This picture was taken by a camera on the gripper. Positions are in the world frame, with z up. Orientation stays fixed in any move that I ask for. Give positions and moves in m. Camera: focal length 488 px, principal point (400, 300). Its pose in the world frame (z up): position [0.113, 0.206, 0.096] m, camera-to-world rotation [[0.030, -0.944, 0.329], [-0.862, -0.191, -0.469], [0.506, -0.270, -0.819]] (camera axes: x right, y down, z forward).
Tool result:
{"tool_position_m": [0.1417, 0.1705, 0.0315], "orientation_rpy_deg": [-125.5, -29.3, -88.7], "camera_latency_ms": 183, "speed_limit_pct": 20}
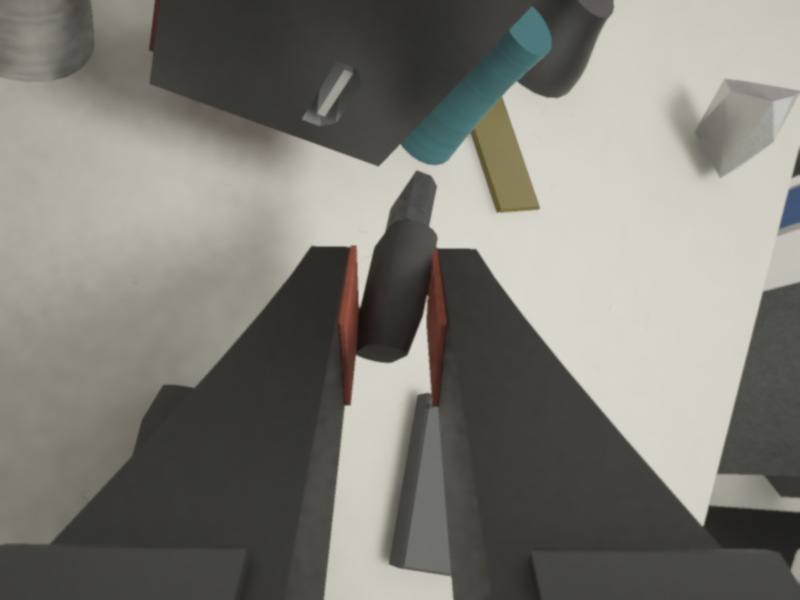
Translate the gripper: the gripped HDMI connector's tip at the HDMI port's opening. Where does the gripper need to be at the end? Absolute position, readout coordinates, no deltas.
[0.1527, 0.1869, 0.0331]
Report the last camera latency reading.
183 ms
